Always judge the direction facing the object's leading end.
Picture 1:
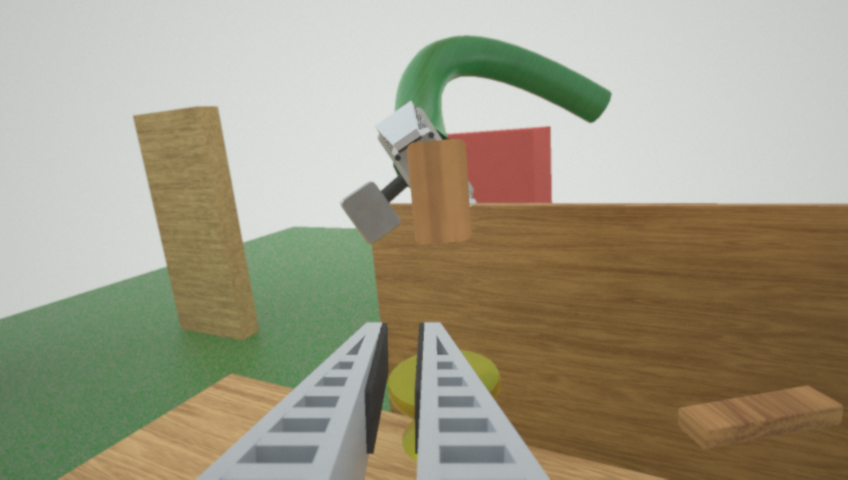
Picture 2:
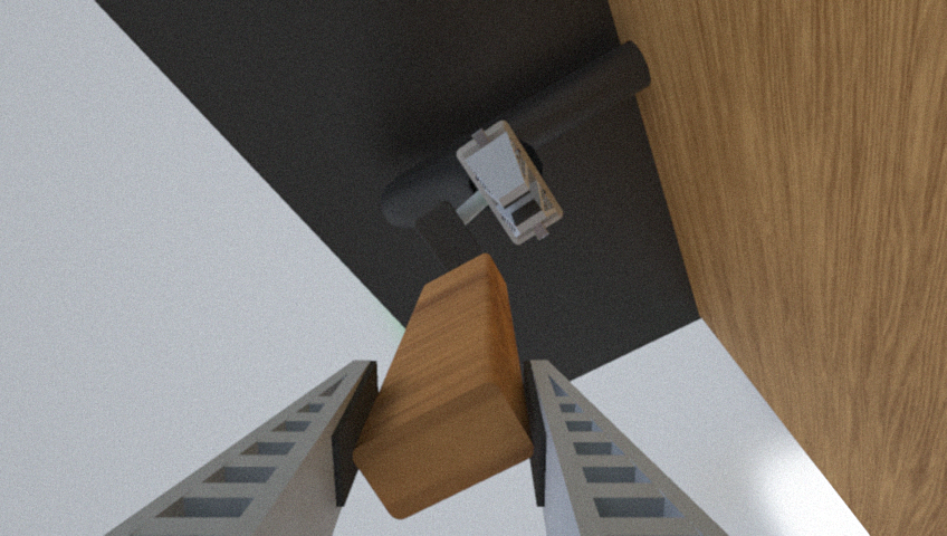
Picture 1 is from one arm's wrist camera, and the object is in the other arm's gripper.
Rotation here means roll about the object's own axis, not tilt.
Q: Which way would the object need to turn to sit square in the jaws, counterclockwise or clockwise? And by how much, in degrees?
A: 29 degrees counterclockwise
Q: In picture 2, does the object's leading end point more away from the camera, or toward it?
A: Away
